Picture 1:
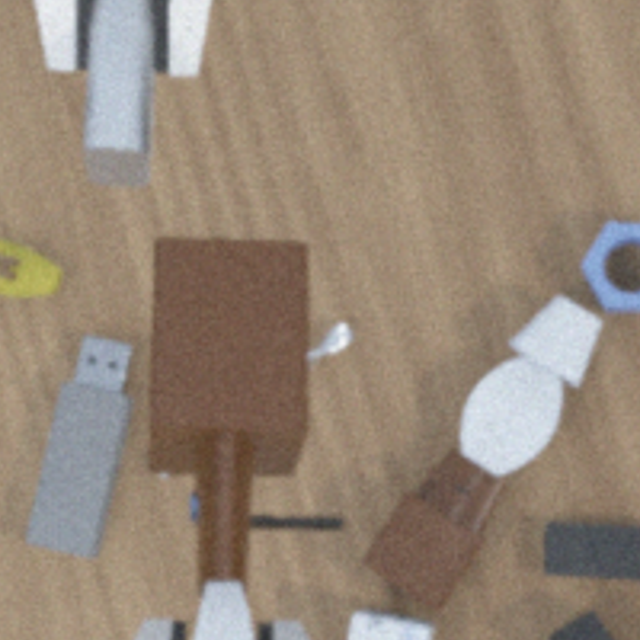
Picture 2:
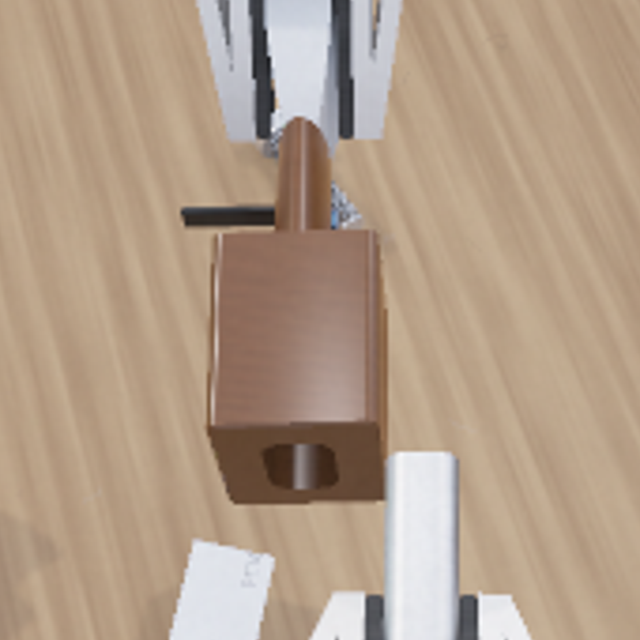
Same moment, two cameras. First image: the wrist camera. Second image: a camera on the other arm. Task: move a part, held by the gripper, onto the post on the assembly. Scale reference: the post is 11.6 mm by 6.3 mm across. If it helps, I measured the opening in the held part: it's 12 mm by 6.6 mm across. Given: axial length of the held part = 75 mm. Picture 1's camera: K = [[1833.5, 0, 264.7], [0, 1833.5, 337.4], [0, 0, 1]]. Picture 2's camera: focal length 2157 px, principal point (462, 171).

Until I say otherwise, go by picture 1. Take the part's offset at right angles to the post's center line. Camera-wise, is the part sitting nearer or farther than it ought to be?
farther
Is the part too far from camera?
Yes
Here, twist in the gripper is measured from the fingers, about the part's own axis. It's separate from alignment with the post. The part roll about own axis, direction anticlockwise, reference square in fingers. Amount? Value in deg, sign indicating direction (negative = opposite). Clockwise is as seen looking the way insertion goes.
-2
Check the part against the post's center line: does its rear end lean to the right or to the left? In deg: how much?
right, 1°
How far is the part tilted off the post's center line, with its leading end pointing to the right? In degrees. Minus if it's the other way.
-1
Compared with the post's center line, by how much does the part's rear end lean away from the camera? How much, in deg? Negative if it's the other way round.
-3
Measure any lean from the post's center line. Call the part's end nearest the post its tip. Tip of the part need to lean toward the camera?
Yes
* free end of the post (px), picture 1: (116, 168)
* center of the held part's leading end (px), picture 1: (228, 272)
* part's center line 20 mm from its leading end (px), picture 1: (224, 459)
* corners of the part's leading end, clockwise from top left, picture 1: (154, 235), (310, 240), (294, 305), (153, 301)
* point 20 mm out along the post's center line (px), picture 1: (105, 366)
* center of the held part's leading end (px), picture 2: (301, 466)
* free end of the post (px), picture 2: (422, 478)
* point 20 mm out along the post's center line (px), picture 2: (423, 275)
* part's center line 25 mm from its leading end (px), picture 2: (304, 226)
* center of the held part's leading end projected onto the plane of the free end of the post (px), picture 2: (298, 533)
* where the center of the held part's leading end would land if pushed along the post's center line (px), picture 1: (230, 212)
